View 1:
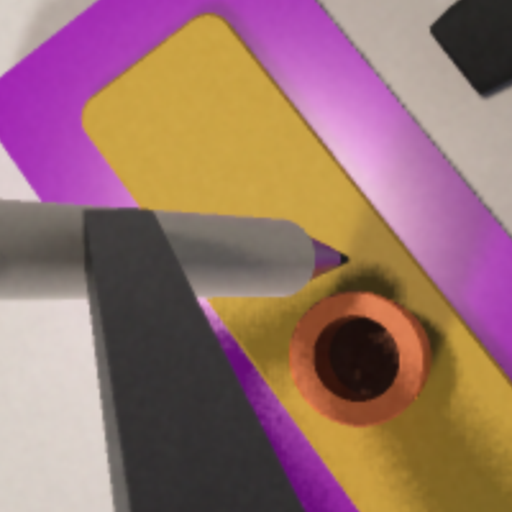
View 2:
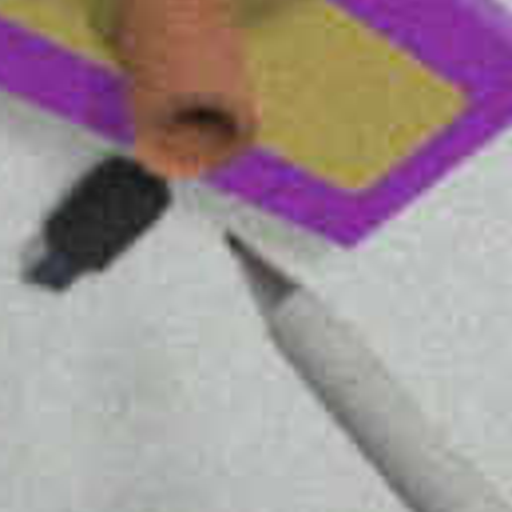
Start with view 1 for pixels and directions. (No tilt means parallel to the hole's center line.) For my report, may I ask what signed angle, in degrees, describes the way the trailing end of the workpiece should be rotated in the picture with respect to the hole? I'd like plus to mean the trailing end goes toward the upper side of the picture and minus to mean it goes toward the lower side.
+2°
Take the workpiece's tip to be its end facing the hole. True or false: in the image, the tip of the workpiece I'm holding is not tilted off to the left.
True
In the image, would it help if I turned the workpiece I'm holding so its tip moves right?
No
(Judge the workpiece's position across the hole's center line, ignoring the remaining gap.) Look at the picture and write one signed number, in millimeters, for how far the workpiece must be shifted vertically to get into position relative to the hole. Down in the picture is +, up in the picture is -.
+14 mm
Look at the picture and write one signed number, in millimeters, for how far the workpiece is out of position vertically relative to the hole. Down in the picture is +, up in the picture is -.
-14 mm
